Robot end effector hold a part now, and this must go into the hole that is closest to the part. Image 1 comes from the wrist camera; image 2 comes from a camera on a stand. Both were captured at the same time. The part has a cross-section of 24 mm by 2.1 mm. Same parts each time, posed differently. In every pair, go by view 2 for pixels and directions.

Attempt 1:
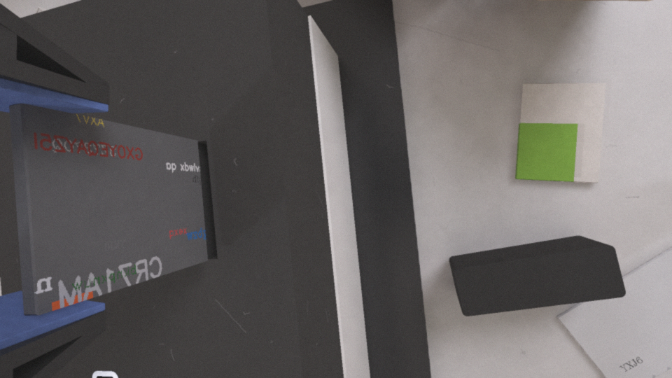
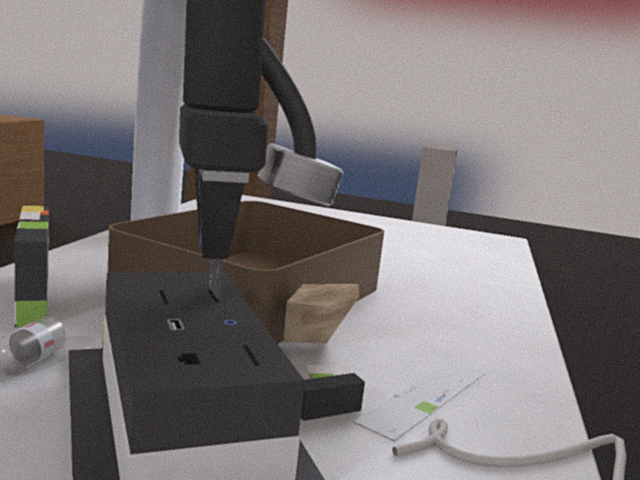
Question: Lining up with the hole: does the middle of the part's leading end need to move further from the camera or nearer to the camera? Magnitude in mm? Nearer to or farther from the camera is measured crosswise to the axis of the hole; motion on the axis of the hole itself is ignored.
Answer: 0 mm
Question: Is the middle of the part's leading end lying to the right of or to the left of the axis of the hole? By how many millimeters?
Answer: 0 mm
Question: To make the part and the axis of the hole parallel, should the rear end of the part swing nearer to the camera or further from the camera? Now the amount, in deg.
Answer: nearer, 1°
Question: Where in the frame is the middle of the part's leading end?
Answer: (213, 291)
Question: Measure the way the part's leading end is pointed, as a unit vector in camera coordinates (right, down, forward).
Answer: [-0.10, 0.97, 0.23]

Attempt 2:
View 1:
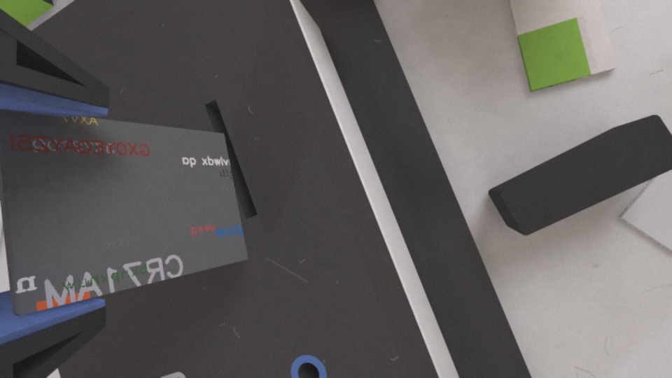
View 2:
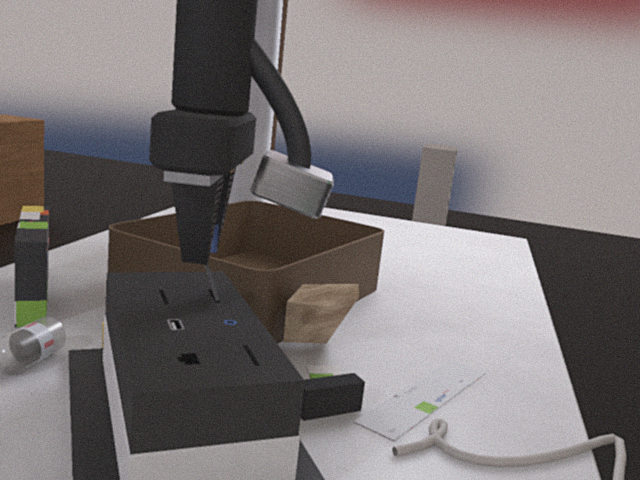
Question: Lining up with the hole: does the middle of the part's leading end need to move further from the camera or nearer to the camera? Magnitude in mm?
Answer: further, 8 mm
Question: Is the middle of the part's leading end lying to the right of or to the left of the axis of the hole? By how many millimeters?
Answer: right, 1 mm
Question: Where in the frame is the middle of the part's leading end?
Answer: (215, 295)
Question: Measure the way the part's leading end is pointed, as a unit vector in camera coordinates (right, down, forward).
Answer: [0.24, 0.94, 0.25]
